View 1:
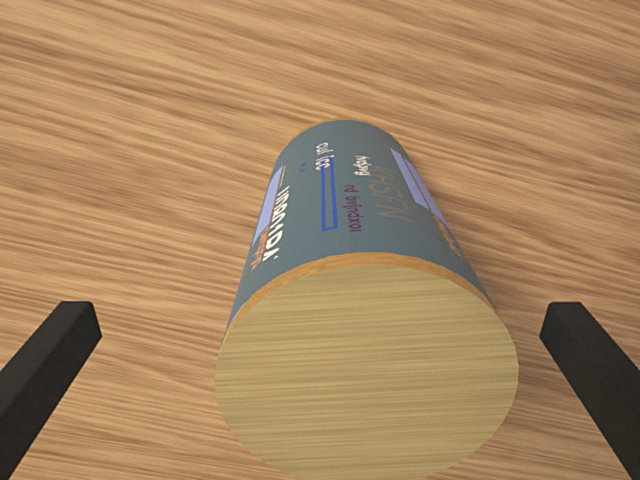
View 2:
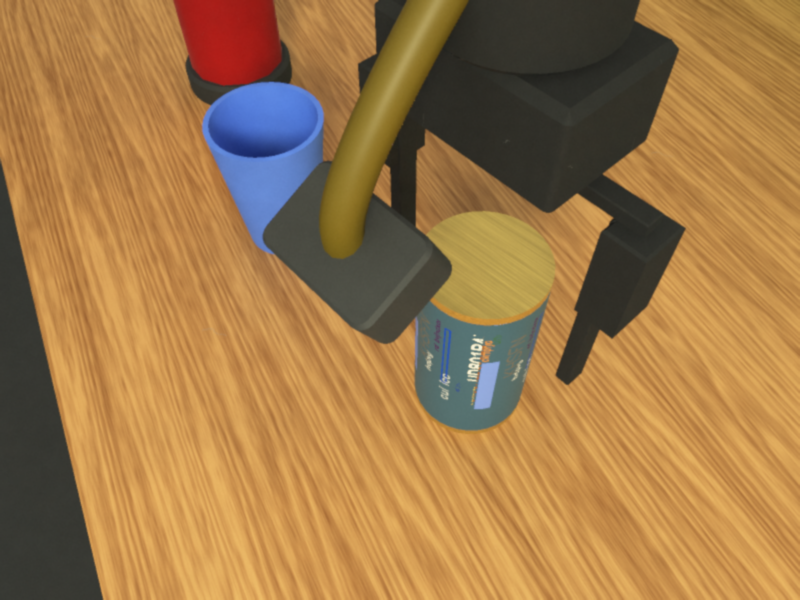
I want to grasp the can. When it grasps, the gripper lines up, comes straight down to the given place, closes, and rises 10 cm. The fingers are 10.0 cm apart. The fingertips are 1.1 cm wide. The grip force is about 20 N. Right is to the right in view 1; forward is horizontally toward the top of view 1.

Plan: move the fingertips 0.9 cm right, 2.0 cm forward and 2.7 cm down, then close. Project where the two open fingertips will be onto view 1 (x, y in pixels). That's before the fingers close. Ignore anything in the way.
(162, 189) and (549, 190)

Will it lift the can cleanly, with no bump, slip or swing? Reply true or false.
false

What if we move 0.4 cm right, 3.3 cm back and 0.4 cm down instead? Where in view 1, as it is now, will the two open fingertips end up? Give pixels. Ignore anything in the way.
(148, 407) and (520, 407)

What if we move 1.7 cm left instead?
(25, 316) and (465, 317)

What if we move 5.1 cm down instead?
(167, 220) and (471, 220)

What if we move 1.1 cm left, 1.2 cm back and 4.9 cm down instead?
(139, 254) and (437, 254)
